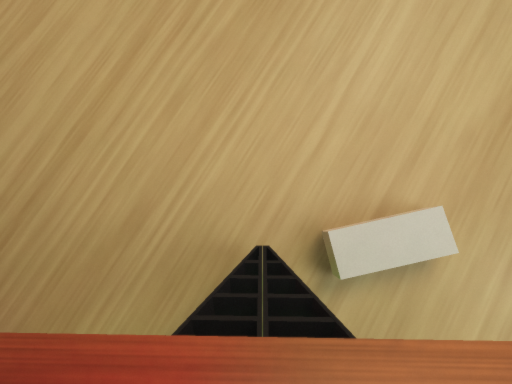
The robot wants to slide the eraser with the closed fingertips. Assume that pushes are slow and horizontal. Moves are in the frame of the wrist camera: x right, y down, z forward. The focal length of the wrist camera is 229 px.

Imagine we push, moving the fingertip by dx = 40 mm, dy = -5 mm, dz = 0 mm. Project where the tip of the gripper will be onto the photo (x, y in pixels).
(341, 246)

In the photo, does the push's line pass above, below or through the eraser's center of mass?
Through it

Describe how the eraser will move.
It slides along with almost no turn.

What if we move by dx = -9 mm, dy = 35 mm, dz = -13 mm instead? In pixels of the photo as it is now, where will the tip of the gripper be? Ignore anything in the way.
(242, 341)
